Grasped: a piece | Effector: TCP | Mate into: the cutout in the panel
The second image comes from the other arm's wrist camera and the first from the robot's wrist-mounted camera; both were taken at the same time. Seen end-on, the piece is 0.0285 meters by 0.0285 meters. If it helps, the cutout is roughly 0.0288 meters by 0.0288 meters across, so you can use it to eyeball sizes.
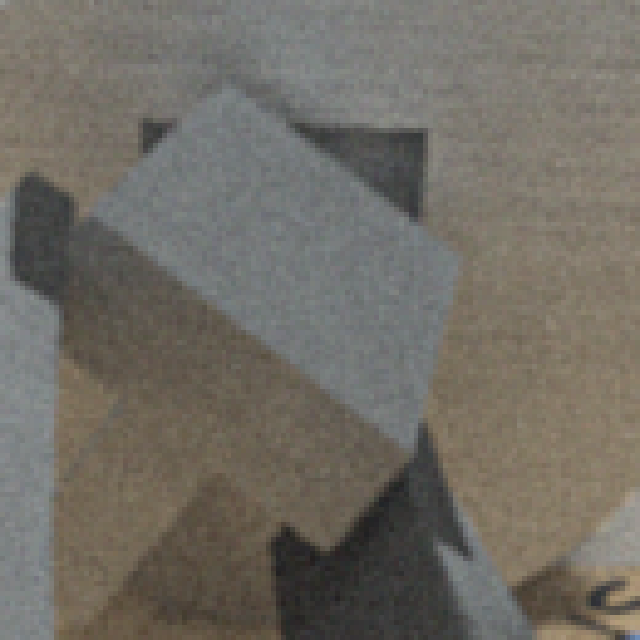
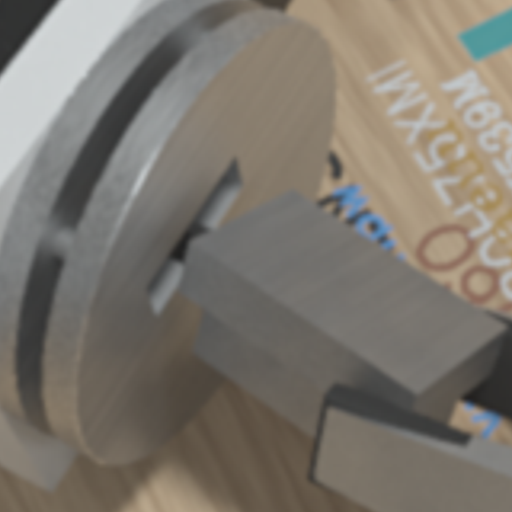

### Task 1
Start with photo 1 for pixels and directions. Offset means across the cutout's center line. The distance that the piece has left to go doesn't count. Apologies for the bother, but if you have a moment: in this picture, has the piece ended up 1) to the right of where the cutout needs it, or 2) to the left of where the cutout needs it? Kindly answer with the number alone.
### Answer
2
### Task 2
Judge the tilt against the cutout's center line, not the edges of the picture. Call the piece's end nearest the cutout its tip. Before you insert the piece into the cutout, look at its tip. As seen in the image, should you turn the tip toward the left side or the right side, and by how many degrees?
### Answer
The left side, 9 degrees
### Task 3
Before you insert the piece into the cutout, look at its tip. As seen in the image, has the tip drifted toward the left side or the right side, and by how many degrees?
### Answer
The right side, 9 degrees
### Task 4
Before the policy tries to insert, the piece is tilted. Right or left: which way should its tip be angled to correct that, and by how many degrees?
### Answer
Left, 9 degrees
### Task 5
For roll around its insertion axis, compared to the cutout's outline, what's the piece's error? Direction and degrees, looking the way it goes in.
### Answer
Clockwise 34°
